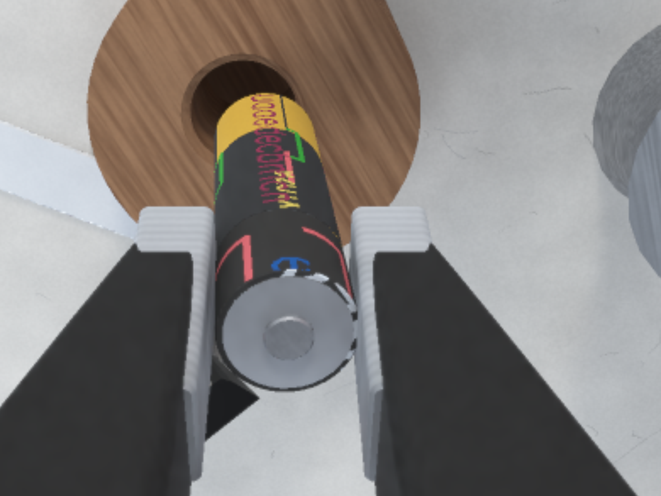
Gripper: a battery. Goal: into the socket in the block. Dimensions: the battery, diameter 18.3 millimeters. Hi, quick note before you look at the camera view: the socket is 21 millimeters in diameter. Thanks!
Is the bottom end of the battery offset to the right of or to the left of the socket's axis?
Right

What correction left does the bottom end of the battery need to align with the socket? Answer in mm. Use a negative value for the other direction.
4

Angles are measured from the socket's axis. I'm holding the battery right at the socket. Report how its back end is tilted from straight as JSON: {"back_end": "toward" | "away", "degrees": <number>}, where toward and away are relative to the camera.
{"back_end": "away", "degrees": 2}

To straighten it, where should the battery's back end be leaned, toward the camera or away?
It should be leaned toward the camera.

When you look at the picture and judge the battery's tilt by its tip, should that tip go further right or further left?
The tip should go further right.

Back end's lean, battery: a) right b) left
a
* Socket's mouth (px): [243, 115]
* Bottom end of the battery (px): [264, 141]
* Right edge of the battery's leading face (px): [314, 144]
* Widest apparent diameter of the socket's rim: 108 px
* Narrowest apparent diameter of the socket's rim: 103 px
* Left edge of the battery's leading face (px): [214, 137]
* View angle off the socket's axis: 18°
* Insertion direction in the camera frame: [0.00, -0.45, 0.89]
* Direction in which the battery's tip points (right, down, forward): [-0.06, -0.49, 0.87]
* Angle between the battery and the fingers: 8°
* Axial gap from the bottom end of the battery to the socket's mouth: 15 mm
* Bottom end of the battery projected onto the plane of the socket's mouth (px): [265, 116]
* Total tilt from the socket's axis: 4°
